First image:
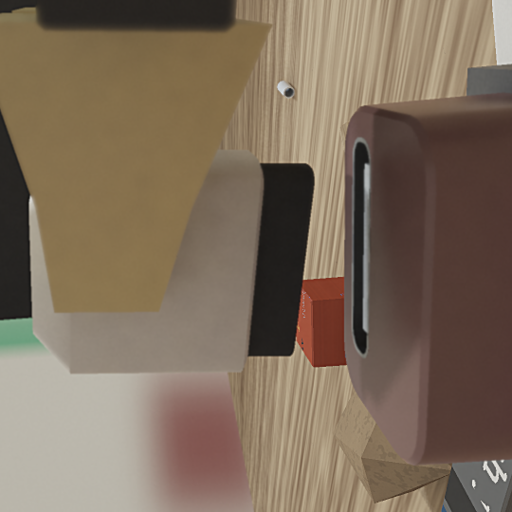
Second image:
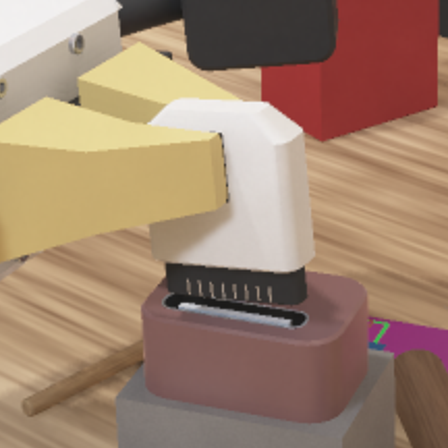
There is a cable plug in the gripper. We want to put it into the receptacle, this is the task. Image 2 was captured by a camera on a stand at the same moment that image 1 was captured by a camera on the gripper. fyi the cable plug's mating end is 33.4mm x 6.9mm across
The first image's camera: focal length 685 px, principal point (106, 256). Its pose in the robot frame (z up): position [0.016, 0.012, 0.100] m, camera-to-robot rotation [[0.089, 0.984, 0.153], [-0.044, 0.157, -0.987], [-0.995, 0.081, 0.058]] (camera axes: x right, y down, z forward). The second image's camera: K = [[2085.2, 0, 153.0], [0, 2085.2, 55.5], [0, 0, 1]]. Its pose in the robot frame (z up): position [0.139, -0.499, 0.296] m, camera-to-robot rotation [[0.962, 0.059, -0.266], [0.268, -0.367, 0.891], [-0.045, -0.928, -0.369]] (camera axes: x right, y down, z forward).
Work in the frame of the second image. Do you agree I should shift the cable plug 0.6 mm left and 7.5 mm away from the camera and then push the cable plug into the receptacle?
Not yet. Tilt the cable plug's back end 4 degrees right and 6 degrees toward the camera, pivoting on its leading end. Twist it 5 degrees counterclockwise, as seen from its back end. Then make that move, and push it straight in.
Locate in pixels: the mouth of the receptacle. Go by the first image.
(360, 251)
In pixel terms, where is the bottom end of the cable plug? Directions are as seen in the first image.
(298, 263)
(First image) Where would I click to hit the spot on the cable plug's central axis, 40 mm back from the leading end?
(57, 264)
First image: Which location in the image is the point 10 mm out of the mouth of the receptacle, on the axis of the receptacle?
(295, 256)
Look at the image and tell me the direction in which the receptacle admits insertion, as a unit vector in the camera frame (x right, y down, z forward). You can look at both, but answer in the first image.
[1.00, -0.08, -0.06]
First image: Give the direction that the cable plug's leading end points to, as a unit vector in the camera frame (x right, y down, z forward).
[1.00, 0.00, 0.04]
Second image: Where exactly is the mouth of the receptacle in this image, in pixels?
(234, 310)
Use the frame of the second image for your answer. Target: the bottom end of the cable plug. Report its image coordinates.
(236, 294)
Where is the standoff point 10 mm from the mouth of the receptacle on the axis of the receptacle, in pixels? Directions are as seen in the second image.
(233, 270)
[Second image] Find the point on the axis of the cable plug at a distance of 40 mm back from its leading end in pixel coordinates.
(218, 123)
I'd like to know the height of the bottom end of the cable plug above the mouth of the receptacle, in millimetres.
8.1 mm
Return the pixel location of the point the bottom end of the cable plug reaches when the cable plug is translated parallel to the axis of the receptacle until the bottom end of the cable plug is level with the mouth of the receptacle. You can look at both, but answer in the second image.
(237, 326)
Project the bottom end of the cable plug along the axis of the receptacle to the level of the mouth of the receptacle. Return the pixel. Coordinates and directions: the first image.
(347, 259)
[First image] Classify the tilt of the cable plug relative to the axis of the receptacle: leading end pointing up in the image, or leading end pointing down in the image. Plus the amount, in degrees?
Down, 4 degrees
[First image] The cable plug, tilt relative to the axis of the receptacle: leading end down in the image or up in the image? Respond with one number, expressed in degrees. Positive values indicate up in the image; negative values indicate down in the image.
-4
